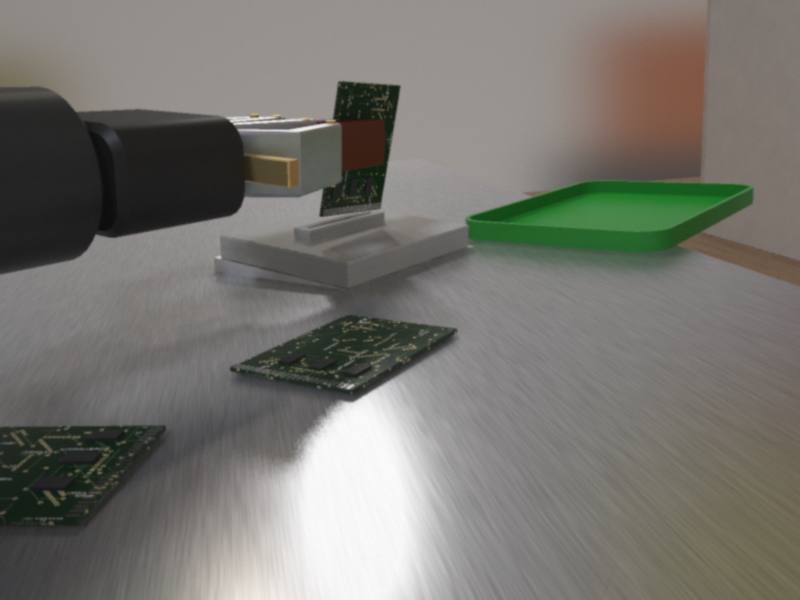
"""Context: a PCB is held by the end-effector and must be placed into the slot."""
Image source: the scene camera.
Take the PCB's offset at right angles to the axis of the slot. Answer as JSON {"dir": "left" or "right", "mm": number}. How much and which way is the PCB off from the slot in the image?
{"dir": "right", "mm": 5.5}
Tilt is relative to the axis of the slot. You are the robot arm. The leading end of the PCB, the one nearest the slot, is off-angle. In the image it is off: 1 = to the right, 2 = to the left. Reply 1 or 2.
2
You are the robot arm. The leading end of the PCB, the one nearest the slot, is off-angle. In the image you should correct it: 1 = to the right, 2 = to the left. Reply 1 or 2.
1
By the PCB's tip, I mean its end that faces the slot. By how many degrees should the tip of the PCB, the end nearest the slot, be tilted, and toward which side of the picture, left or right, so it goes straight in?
9.3° to the right
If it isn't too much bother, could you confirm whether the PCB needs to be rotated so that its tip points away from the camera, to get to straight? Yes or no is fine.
No
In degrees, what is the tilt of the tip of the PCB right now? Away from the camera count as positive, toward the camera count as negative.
+1.6°
